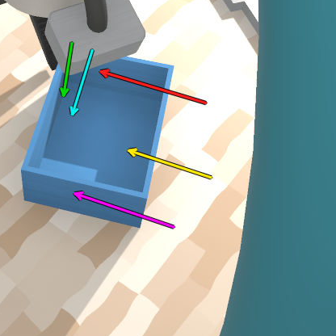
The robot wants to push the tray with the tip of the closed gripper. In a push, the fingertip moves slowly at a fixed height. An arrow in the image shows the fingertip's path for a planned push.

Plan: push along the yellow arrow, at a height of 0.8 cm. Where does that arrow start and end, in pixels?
From (210, 177) to (128, 150)

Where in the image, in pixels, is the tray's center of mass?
(100, 135)

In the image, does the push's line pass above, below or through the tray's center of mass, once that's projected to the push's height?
Through it

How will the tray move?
It slides along with almost no turn.
